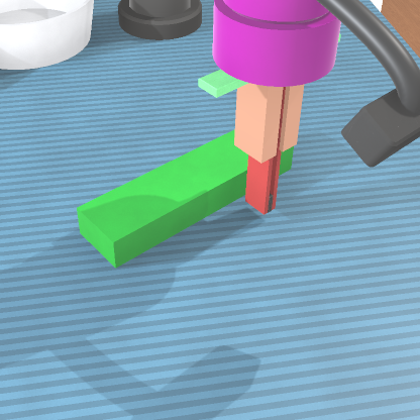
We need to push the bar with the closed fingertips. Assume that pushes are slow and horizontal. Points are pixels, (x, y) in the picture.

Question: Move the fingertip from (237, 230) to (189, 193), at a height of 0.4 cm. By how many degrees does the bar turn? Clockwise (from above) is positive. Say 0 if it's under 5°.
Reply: 0
